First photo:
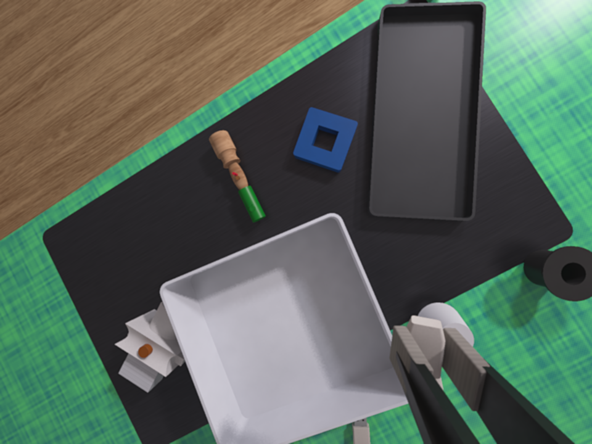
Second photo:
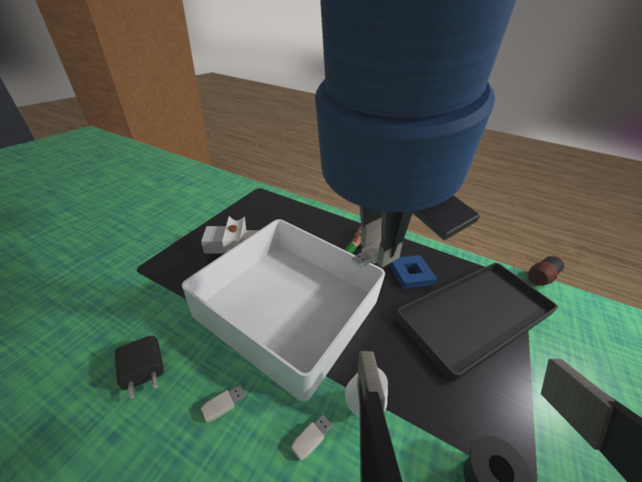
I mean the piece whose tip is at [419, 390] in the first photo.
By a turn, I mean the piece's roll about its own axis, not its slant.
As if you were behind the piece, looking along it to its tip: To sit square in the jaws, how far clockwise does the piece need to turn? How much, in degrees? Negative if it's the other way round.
-21

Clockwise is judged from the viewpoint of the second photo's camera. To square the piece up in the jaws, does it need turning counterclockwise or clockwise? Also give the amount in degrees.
21° clockwise

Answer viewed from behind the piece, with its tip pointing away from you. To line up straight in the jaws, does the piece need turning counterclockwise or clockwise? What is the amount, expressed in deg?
21° counterclockwise

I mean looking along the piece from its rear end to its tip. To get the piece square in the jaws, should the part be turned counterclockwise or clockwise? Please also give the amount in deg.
21° counterclockwise
